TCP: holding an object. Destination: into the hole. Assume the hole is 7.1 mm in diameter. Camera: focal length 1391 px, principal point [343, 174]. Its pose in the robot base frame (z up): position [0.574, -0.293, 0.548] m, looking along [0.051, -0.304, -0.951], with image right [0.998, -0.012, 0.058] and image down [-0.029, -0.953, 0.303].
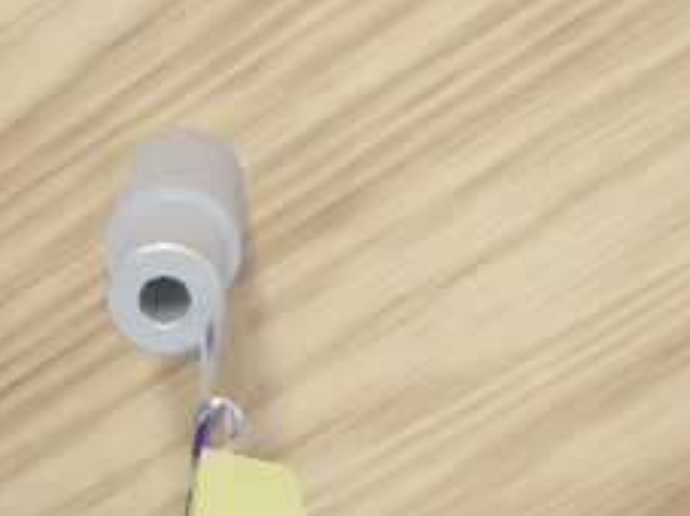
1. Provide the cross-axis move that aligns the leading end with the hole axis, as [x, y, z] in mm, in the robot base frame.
[-8.2, 2.2, 0.0]
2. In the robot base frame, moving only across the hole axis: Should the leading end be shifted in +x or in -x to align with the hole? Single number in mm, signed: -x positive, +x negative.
8.2
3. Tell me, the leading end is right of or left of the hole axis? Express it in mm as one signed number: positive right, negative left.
8.5
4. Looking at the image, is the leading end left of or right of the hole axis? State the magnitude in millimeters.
right, 8.5 mm
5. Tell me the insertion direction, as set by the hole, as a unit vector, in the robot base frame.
[0.00, 0.00, -1.00]
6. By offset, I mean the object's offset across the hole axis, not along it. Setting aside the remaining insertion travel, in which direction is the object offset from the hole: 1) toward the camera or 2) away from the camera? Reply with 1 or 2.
2
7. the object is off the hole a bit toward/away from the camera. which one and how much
away, 1.0 mm
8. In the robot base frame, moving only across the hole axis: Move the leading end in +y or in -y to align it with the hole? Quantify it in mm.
+y, 2.2 mm
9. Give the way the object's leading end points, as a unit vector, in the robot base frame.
[0.00, -0.04, -1.00]
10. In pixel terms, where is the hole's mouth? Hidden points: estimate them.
[164, 301]
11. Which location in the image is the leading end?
[225, 317]
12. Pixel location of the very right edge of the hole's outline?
[190, 303]
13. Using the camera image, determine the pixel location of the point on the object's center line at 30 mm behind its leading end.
[219, 412]
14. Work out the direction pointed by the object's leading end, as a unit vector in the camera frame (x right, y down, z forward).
[-0.06, -0.27, 0.96]
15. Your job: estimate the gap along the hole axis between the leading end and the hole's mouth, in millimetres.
1.2 mm
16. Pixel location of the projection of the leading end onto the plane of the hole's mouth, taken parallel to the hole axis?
[225, 313]
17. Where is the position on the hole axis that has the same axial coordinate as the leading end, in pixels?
[164, 304]
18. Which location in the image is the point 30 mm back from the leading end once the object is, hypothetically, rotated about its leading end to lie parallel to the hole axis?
[219, 421]
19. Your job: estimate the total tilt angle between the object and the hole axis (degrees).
2°
